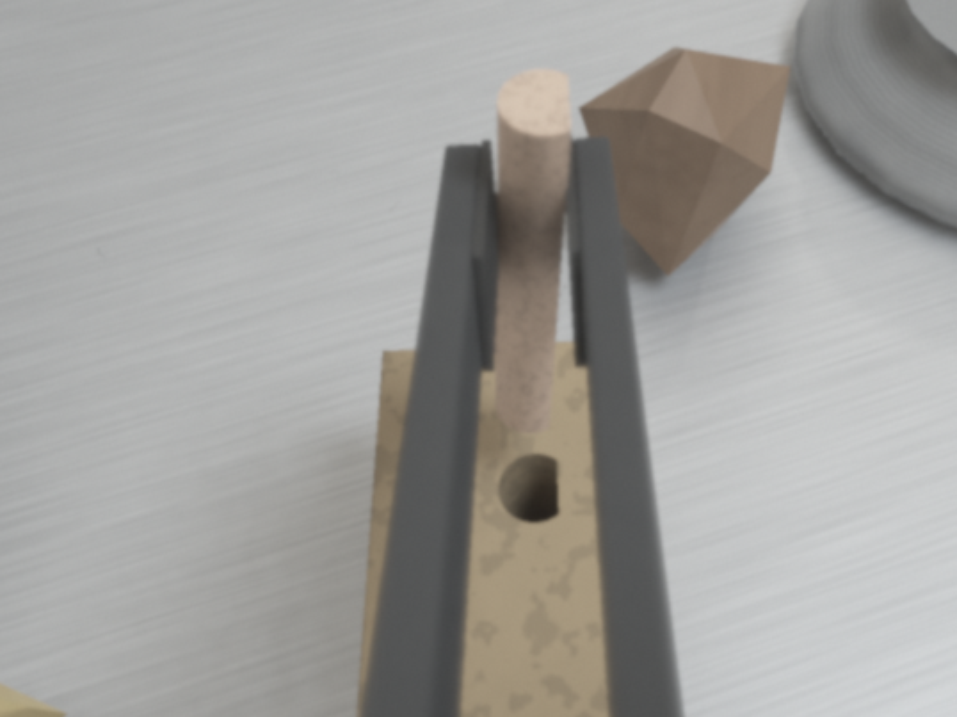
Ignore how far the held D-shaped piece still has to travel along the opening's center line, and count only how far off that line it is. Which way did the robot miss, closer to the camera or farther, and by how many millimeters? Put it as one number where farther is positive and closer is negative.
+5.7 mm
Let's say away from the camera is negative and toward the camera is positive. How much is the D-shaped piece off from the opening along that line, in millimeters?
-5.7 mm
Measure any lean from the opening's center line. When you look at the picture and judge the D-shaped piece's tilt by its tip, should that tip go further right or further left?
The tip should go further right.
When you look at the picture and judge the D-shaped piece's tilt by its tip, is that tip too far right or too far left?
The tip is too far left.
